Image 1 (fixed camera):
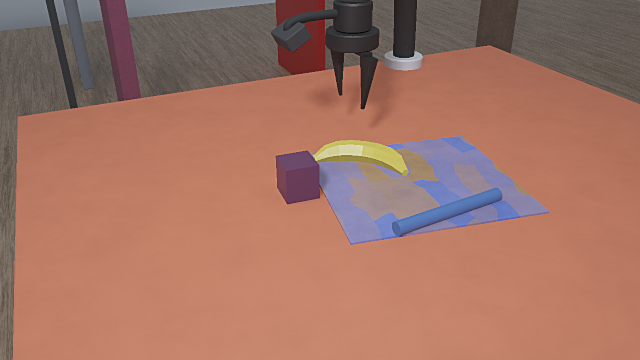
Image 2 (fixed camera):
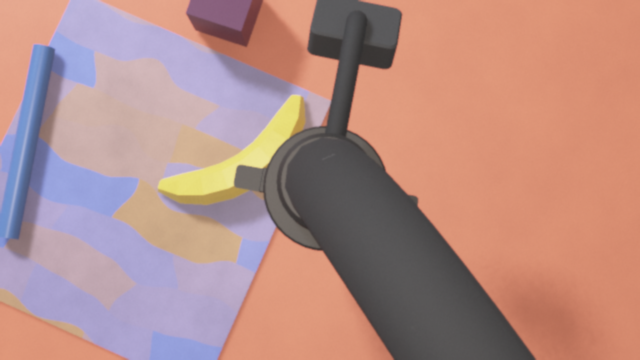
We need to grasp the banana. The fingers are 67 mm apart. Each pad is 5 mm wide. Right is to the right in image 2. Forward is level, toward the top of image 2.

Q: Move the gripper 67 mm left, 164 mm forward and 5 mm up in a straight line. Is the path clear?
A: Yes.
